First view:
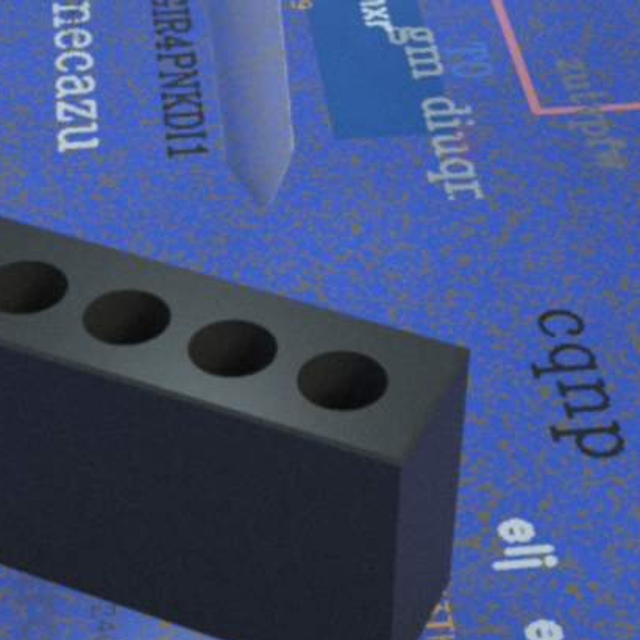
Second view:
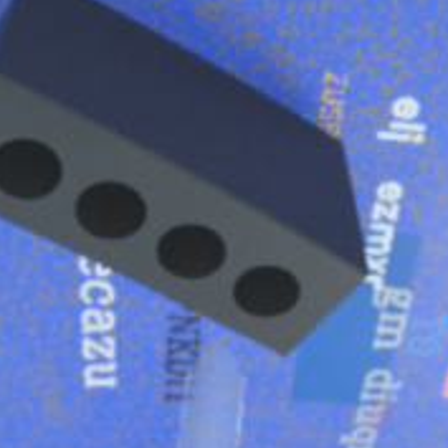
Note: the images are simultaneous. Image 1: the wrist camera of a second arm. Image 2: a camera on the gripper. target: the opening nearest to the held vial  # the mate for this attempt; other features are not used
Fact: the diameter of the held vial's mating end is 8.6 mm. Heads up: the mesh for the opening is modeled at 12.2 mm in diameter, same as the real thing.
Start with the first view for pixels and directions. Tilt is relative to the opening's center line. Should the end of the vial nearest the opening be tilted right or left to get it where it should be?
left
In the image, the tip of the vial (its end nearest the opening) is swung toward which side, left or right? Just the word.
right
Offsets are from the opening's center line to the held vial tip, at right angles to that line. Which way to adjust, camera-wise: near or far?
Near.
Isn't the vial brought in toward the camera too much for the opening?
No
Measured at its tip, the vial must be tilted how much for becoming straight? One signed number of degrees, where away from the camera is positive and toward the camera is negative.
-3°
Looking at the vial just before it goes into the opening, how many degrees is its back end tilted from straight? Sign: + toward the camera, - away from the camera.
+3°
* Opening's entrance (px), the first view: (232, 348)
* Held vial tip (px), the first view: (264, 201)
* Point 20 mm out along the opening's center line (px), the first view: (228, 225)
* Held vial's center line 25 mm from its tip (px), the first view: (244, 28)
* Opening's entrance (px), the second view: (191, 252)
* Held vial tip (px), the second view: (219, 341)
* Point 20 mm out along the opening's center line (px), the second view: (190, 328)
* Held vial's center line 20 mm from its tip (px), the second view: (208, 441)
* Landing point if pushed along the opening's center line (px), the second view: (218, 251)
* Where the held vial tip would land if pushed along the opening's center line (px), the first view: (266, 344)
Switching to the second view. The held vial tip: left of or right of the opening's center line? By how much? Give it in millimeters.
Right, 4.6 mm
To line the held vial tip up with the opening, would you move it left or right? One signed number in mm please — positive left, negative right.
4.6
